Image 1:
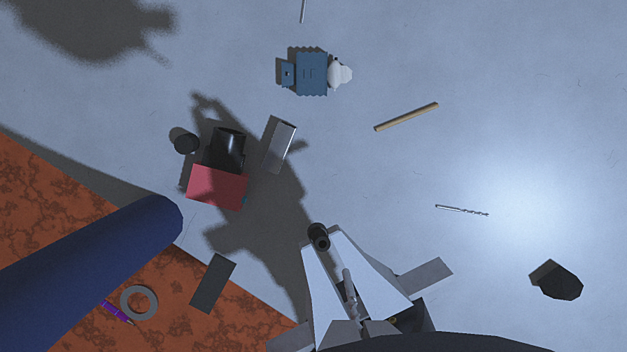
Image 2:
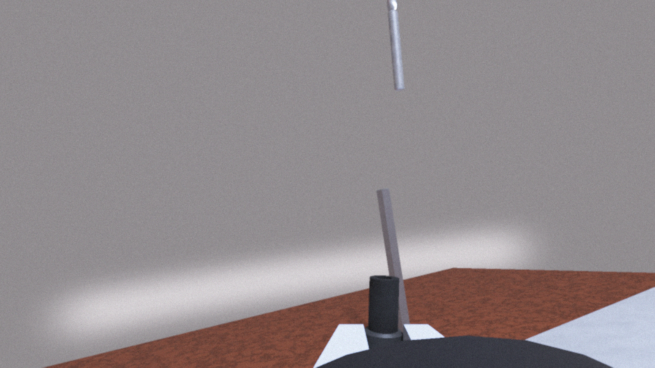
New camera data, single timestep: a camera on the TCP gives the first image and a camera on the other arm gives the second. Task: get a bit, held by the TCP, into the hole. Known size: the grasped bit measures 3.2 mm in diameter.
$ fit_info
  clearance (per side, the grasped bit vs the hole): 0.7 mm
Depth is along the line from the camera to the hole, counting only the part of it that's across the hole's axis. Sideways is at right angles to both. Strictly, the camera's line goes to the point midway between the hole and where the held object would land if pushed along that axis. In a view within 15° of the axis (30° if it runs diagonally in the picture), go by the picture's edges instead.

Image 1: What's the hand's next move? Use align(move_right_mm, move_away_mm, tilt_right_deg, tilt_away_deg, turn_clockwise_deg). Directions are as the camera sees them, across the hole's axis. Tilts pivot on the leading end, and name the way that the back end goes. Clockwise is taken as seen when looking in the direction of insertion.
align(-3.9, 6.3, 6, 2, 0)
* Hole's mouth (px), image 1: (322, 244)
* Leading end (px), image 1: (345, 271)
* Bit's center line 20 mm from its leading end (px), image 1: (350, 293)
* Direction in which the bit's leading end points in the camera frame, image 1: [-0.01, -0.18, 0.98]
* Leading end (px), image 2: (399, 89)
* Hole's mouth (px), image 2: (384, 277)
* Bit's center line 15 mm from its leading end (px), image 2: (395, 43)
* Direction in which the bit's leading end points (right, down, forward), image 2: [0.07, 0.99, -0.07]
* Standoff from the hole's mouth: 58 mm
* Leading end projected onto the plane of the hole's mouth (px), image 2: (394, 274)
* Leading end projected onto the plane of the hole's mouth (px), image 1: (324, 231)

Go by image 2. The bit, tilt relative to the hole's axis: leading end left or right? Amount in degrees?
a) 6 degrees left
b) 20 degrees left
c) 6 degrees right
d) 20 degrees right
c
